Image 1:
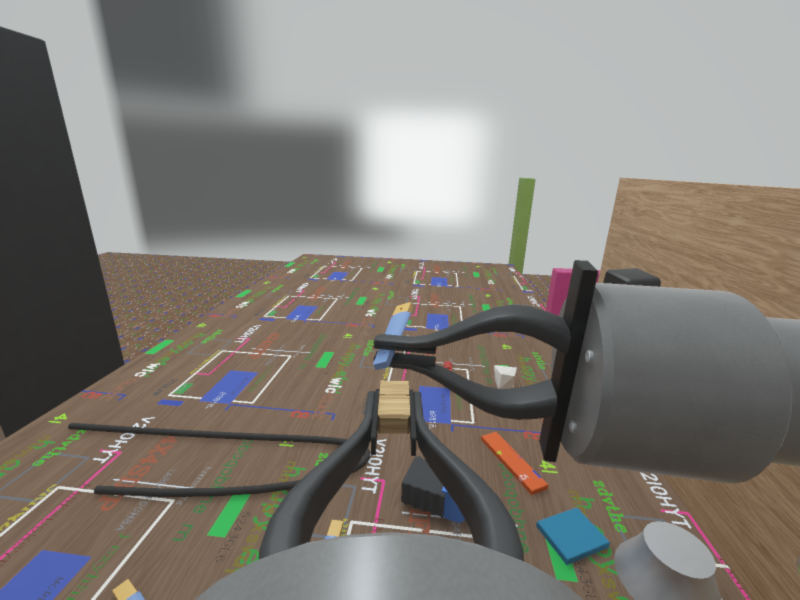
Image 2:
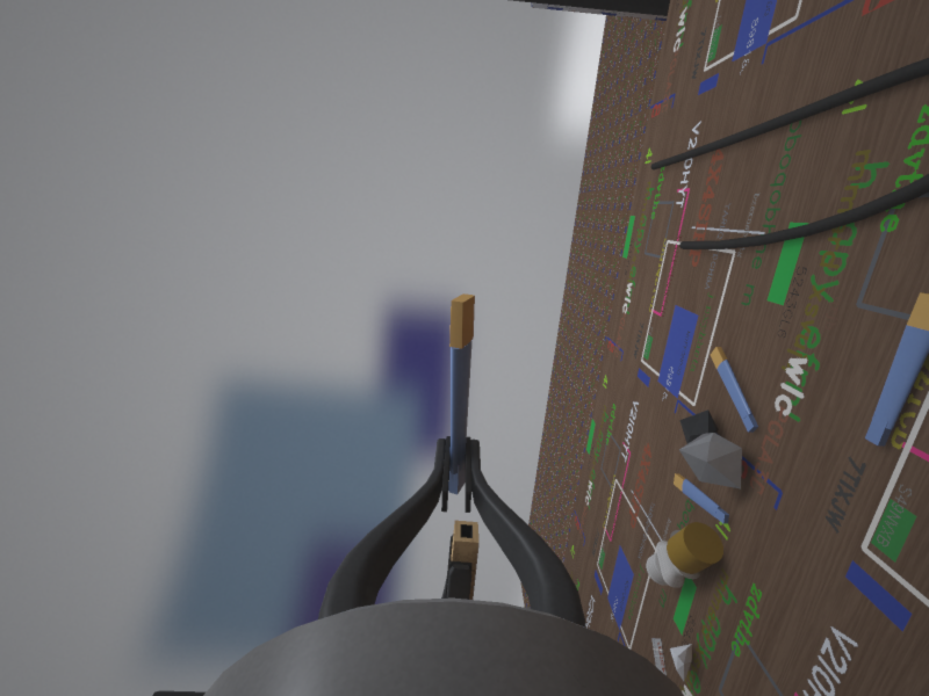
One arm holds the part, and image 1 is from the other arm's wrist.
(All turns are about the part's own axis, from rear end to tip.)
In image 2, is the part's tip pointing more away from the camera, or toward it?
Away
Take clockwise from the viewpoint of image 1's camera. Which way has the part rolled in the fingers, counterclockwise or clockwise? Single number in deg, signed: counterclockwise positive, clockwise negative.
22
